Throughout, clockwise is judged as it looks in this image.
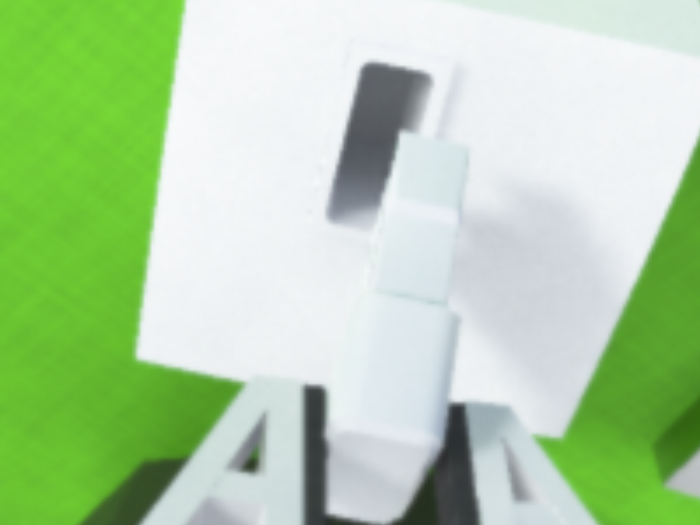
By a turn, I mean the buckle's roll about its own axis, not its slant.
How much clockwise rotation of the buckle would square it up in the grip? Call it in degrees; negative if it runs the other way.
+4
